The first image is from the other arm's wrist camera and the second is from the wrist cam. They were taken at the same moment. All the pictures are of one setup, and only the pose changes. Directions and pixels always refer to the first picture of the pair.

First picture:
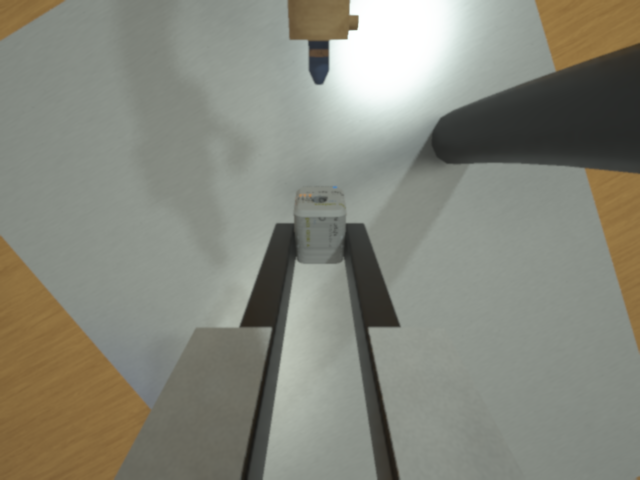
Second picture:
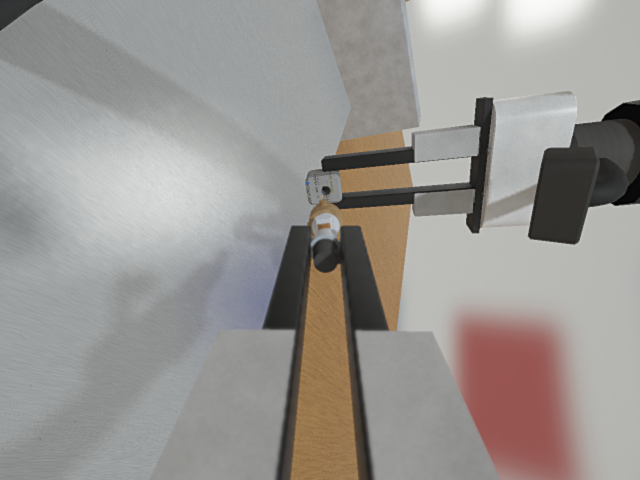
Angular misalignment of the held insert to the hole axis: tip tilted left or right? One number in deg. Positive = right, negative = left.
0
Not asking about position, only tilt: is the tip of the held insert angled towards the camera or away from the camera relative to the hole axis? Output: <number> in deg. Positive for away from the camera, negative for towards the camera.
0
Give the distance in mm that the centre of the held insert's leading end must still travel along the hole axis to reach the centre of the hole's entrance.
49.5 mm

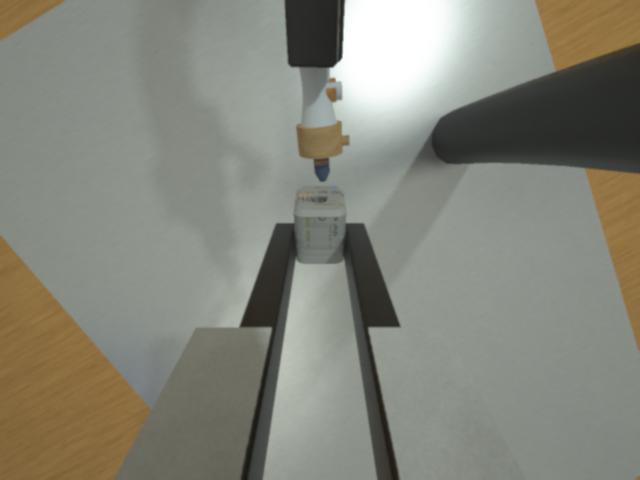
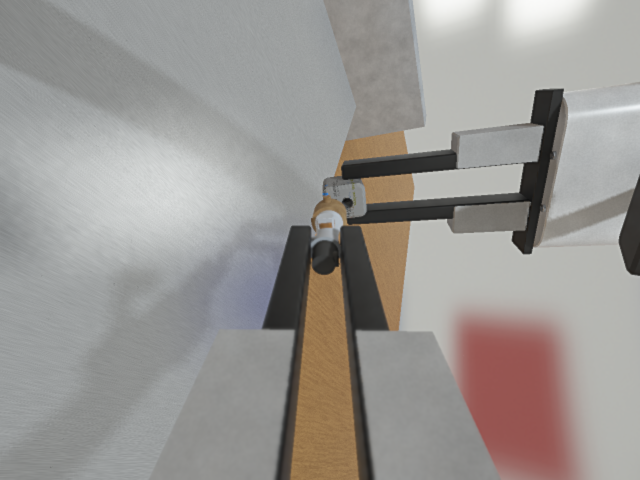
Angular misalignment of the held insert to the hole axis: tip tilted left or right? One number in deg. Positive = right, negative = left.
4
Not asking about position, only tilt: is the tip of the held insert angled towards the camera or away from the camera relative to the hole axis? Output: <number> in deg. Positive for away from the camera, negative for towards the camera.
-4
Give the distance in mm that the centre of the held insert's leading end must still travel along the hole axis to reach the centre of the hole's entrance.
4.6 mm

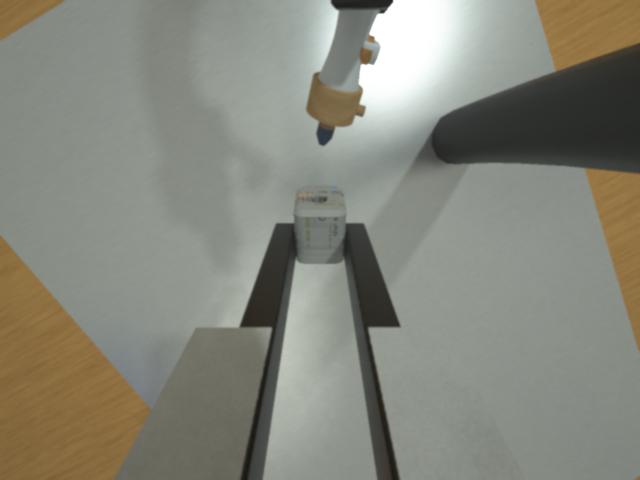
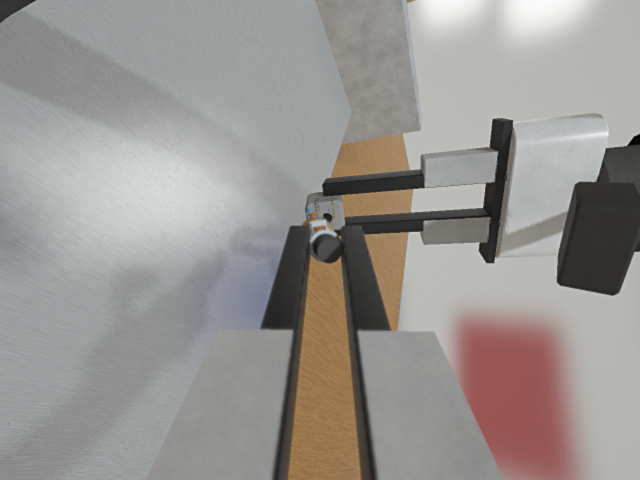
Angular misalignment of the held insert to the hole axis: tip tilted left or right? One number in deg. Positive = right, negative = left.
-14
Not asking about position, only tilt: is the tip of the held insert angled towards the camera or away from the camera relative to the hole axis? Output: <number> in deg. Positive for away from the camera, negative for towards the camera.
11
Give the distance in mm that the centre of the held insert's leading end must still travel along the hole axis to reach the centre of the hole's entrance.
23.5 mm

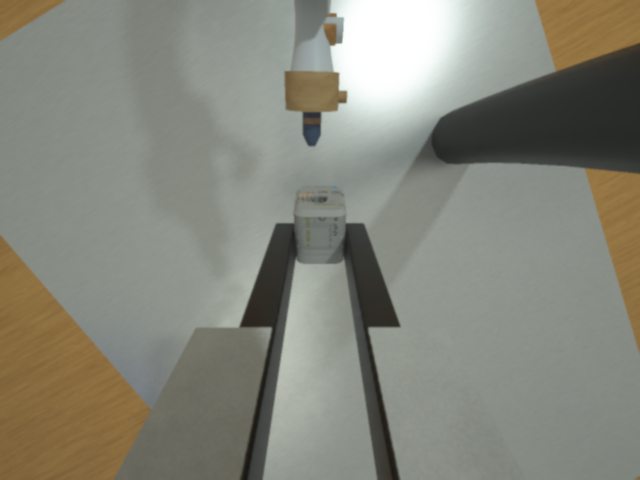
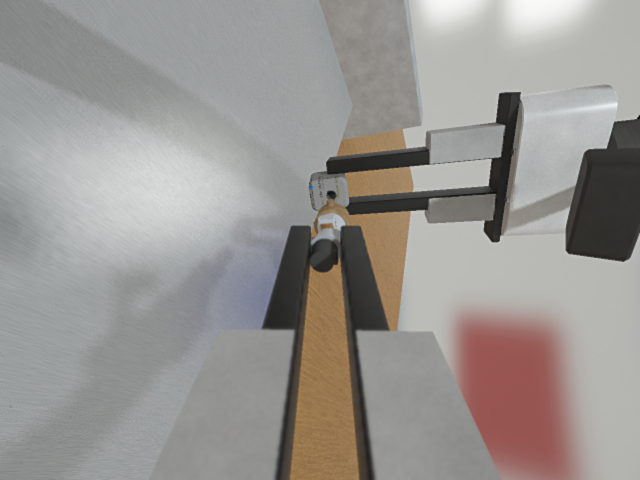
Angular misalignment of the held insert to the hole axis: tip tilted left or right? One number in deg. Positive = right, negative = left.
-1
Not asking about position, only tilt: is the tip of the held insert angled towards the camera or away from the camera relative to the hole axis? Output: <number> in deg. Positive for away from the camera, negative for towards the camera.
-7
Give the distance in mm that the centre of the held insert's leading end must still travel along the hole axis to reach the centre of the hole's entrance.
26.4 mm

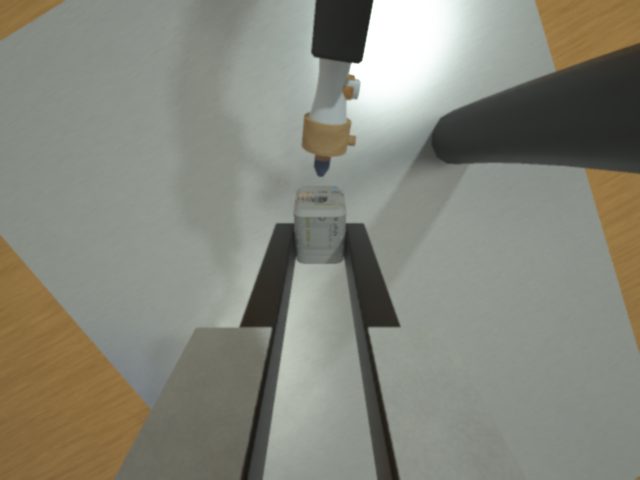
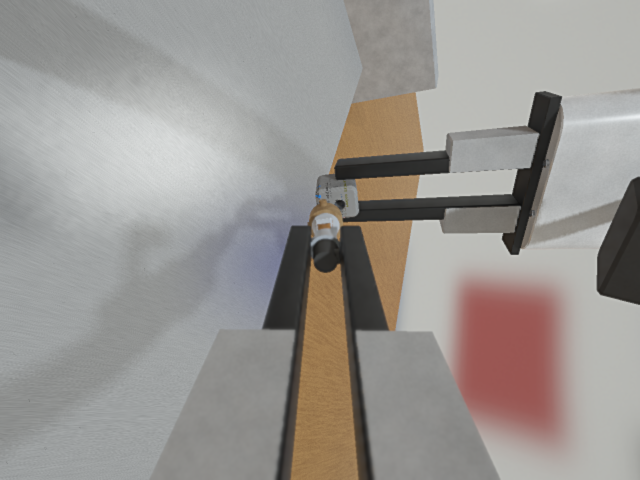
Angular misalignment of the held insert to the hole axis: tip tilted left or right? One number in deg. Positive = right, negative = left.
-7
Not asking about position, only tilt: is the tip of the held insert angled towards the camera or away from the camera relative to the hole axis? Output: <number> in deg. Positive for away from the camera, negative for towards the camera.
2
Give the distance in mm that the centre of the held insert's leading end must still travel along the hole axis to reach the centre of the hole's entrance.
8.0 mm

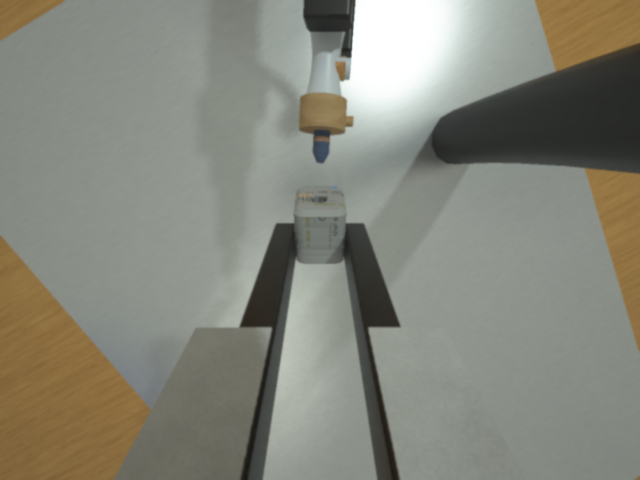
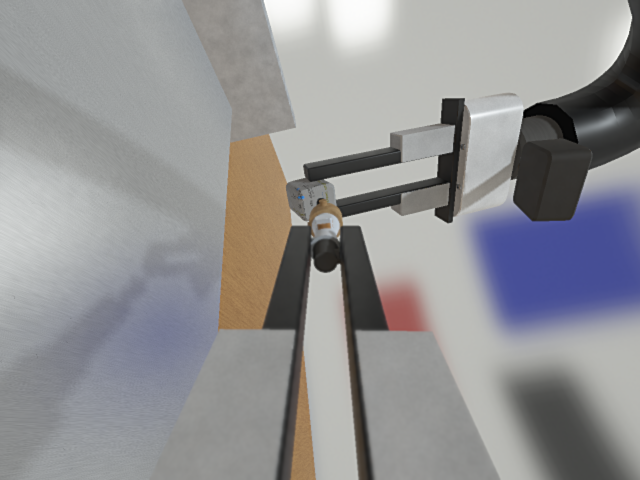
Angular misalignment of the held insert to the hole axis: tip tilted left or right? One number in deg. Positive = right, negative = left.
-3
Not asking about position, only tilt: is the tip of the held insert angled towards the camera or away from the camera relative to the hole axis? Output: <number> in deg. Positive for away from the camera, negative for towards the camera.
-25
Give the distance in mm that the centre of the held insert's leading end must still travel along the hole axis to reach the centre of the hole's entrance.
16.6 mm
